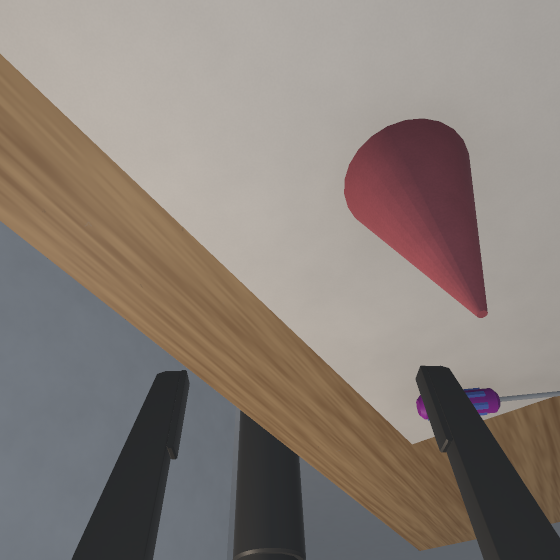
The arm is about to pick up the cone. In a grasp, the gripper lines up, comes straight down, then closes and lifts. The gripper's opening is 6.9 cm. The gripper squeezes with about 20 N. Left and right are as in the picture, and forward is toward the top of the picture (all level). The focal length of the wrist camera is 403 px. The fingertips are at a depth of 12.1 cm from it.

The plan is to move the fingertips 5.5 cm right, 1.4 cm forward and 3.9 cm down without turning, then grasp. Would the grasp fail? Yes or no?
No

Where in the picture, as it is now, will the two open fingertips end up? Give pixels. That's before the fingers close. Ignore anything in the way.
(353, 255) and (546, 252)

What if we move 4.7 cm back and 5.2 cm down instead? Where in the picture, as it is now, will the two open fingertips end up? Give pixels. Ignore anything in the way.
(218, 345) and (364, 342)

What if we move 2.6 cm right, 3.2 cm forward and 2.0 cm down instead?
(272, 248) and (510, 245)
